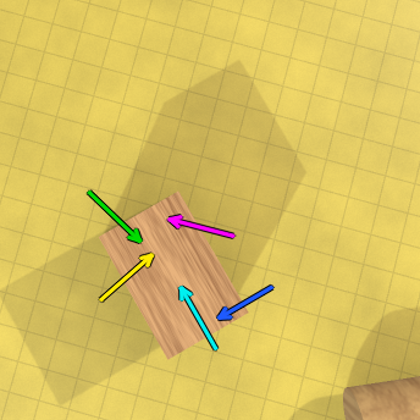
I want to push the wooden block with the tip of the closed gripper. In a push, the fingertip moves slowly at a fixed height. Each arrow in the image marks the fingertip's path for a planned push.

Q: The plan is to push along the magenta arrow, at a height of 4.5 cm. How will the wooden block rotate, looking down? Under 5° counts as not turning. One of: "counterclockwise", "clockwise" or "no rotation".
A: counterclockwise

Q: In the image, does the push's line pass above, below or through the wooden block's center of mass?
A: Above it

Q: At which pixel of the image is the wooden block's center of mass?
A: (171, 270)

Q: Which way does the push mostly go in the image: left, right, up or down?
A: left

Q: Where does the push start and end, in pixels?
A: From (232, 235) to (170, 219)
